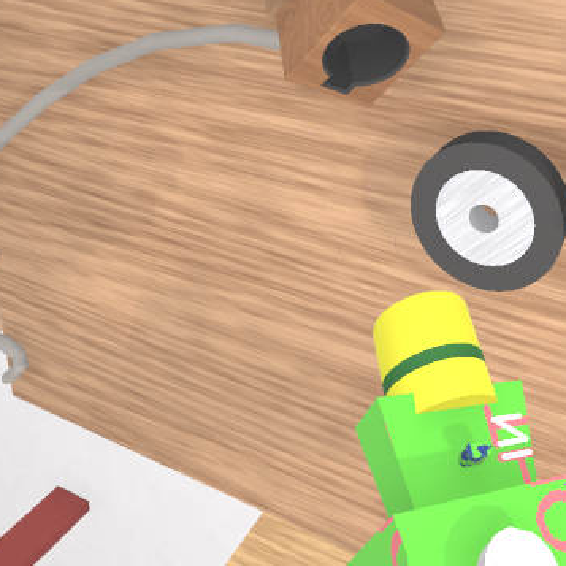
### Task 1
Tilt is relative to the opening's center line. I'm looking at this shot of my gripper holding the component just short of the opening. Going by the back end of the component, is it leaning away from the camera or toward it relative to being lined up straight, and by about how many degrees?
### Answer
Toward the camera, 8°
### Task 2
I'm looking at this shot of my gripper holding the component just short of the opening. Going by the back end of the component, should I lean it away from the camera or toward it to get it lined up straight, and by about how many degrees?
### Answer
Away from the camera, 8°
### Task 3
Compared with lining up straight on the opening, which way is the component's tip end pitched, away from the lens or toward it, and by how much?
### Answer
Away from the lens, 8°
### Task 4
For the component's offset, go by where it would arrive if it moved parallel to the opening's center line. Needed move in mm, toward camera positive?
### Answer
8 mm
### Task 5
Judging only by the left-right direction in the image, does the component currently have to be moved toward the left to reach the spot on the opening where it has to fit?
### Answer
No
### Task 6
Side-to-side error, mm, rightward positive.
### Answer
-3 mm
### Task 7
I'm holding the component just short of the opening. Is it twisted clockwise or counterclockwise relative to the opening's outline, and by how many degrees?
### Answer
Counterclockwise, 16 degrees.
